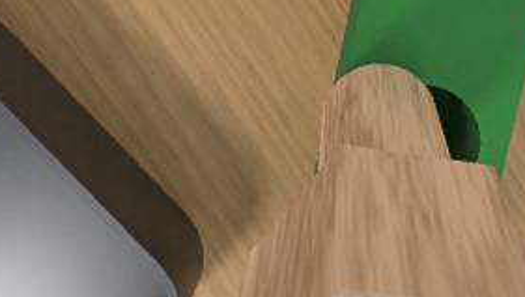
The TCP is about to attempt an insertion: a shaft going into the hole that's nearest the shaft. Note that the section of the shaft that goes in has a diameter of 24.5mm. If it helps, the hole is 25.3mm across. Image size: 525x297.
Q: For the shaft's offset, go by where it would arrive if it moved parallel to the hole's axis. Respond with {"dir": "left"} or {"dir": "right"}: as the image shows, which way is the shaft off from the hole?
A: {"dir": "left"}

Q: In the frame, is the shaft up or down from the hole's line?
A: It's up from the line in the frame.

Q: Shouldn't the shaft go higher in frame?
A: No

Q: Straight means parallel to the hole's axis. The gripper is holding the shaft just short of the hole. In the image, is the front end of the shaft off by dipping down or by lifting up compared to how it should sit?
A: up
